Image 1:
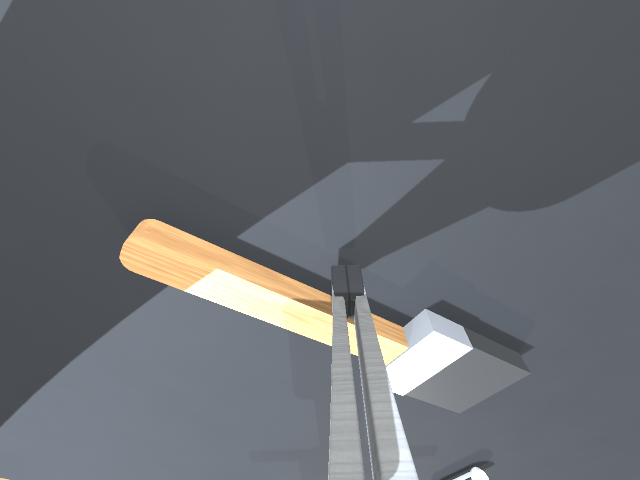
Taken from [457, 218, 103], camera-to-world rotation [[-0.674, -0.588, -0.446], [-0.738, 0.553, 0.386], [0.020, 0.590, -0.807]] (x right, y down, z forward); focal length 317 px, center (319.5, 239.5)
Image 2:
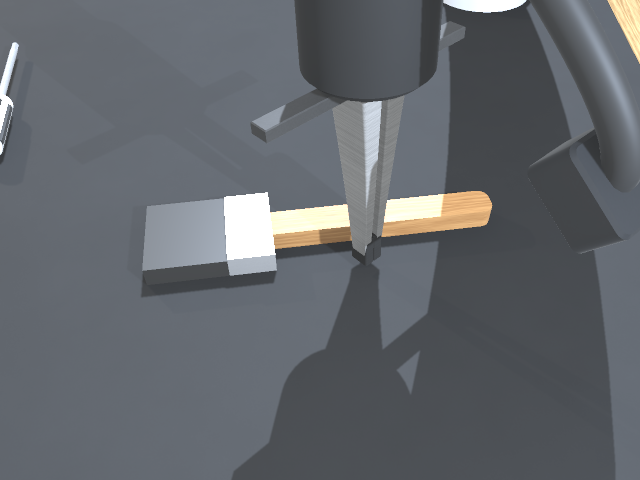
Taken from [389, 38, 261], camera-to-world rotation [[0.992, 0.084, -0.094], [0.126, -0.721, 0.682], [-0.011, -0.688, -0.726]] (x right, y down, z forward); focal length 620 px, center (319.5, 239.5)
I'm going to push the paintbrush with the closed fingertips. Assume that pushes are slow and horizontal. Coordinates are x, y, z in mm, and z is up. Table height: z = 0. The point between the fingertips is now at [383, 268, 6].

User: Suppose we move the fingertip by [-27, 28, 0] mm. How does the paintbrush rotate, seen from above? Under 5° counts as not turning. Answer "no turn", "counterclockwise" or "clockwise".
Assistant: counterclockwise

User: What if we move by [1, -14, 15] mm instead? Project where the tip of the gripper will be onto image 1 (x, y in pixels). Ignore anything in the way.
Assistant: [378, 280]

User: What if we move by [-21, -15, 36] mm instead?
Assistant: [430, 358]

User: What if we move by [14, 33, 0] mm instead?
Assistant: [266, 295]
